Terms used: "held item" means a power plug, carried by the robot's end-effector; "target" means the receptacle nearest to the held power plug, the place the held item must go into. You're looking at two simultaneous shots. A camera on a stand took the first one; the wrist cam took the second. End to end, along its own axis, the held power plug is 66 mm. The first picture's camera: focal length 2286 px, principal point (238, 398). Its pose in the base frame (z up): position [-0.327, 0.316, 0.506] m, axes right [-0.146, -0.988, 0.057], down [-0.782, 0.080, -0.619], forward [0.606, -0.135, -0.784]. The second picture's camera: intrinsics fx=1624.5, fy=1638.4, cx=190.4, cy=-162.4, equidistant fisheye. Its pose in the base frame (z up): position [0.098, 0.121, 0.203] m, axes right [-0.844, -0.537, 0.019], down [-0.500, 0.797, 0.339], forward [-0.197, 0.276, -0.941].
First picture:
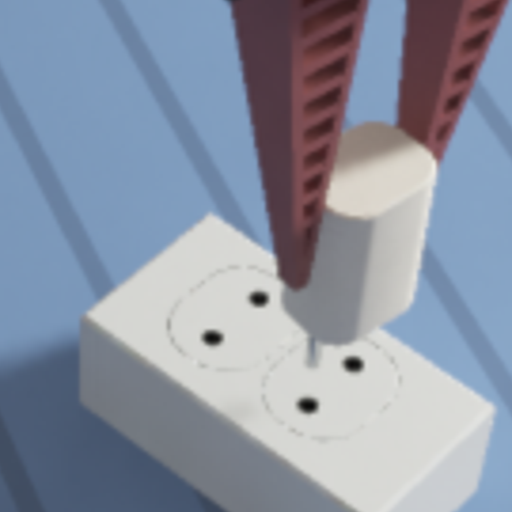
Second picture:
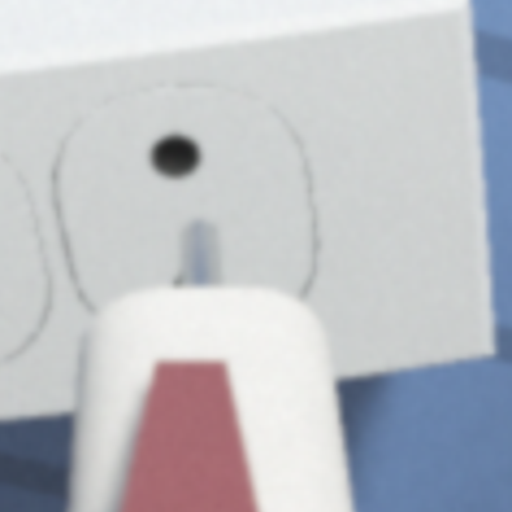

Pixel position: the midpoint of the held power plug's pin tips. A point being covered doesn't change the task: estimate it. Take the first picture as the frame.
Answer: (339, 346)
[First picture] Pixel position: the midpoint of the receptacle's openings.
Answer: (330, 384)
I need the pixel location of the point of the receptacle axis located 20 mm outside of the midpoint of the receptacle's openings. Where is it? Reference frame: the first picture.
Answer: (337, 336)
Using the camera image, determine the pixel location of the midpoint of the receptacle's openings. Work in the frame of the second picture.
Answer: (187, 223)
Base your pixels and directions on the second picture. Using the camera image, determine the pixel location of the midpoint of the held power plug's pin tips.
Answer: (199, 304)
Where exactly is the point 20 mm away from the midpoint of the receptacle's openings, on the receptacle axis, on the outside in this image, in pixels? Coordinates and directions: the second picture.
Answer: (190, 323)
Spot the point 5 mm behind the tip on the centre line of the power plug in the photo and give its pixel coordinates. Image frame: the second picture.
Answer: (200, 331)
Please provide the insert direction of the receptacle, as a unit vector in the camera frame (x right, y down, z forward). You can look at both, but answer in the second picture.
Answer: [-0.02, -0.34, 0.94]
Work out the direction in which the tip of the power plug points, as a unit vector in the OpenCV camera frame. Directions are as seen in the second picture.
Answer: [-0.02, -0.33, 0.94]
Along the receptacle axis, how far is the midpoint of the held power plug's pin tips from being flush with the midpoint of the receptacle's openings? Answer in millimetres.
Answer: 16.7 mm
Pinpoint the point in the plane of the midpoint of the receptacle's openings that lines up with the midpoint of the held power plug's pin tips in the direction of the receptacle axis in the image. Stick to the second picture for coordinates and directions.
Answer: (196, 222)
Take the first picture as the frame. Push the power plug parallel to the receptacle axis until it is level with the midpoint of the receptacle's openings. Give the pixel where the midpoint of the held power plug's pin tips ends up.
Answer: (333, 386)
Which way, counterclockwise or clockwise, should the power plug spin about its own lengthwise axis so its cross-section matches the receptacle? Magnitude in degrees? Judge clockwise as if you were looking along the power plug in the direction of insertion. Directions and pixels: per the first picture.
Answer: Counterclockwise, 8 degrees
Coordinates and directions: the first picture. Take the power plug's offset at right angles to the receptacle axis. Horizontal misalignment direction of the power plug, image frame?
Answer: right
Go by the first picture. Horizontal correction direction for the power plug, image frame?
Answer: left
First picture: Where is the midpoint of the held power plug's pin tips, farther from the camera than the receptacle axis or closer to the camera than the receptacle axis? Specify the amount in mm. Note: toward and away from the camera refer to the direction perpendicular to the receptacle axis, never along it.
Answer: Closer, 0.6 mm
